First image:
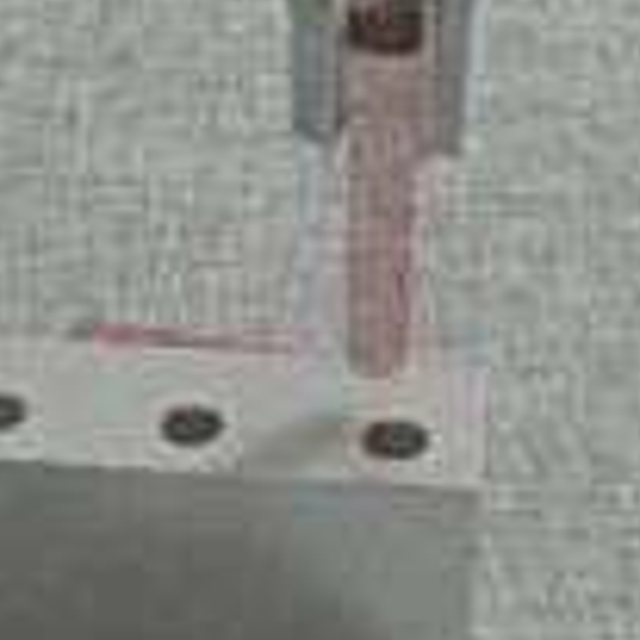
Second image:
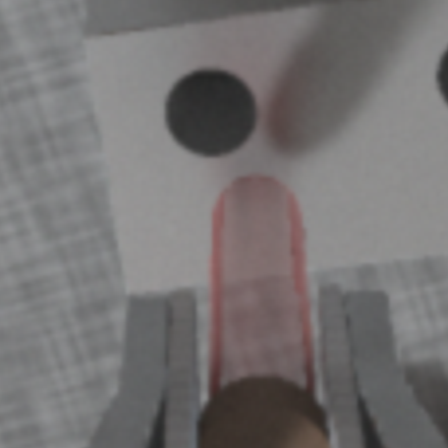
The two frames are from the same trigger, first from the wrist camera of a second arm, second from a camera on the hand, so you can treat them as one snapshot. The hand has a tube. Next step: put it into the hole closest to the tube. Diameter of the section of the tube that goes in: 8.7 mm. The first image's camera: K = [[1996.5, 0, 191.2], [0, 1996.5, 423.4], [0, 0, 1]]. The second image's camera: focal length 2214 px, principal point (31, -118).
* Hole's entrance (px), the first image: (394, 439)
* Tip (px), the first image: (375, 373)
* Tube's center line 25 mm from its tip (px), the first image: (381, 213)
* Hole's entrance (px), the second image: (210, 112)
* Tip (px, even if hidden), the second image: (256, 204)
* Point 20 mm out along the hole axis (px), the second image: (210, 183)
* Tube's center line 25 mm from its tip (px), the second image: (259, 307)
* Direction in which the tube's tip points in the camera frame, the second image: [0.09, -0.22, 0.97]
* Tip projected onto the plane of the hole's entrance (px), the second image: (256, 188)
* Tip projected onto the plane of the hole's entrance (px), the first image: (374, 399)
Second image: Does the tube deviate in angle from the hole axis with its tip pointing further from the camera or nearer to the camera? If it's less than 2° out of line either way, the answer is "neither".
neither
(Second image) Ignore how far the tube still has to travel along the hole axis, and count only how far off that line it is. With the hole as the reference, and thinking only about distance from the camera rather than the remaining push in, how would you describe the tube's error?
Further from the camera than the target
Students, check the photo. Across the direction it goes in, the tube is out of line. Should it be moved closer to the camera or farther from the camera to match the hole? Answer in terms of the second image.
Closer
